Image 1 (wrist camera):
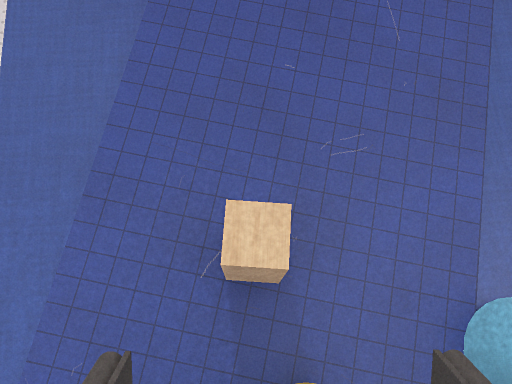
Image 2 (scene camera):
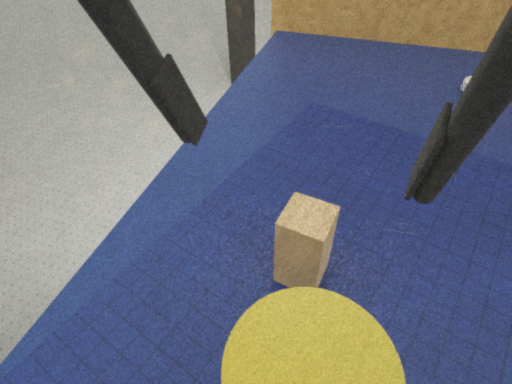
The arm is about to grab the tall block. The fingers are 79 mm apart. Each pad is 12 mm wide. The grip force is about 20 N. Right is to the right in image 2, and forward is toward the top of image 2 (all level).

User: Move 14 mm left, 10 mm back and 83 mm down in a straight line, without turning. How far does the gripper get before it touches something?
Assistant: About 59 mm
